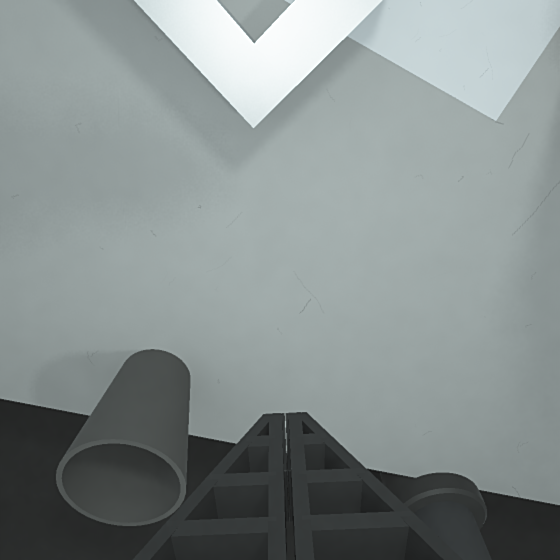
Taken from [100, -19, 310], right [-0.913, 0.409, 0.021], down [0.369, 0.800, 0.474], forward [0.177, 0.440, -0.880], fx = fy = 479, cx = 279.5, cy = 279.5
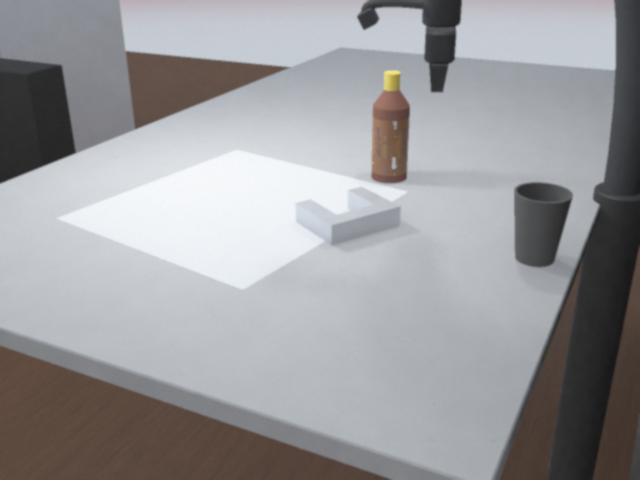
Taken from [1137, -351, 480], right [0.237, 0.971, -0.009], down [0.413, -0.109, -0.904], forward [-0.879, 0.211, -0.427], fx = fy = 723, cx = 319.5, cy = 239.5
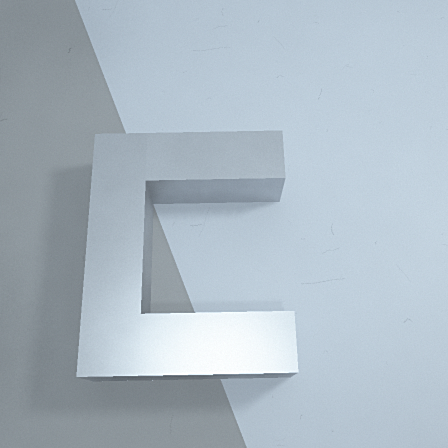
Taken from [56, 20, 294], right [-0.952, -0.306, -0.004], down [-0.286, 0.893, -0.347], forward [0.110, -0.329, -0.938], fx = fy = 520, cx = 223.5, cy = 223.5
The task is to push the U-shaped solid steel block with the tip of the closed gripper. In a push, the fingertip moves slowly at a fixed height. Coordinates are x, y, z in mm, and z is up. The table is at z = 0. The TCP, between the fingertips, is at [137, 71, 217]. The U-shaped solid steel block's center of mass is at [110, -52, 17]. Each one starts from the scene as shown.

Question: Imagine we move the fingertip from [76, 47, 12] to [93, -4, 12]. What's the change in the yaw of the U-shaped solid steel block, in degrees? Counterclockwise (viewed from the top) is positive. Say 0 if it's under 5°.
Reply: 0

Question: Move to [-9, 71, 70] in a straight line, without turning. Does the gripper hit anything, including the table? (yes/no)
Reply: yes

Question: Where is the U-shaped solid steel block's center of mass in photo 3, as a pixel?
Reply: [172, 253]
